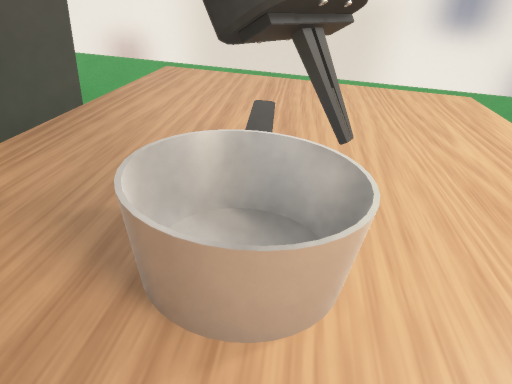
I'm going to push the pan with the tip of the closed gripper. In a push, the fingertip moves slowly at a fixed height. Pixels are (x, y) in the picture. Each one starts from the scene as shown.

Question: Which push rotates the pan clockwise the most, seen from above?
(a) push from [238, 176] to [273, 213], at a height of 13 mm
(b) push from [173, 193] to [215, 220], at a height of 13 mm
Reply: (a)

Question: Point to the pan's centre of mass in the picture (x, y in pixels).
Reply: [246, 225]

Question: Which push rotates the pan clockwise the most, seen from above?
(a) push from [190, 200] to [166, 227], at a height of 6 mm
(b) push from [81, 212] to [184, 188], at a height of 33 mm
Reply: (b)

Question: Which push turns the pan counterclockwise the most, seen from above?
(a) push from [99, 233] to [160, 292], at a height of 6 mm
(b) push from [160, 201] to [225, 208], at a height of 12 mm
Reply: (a)
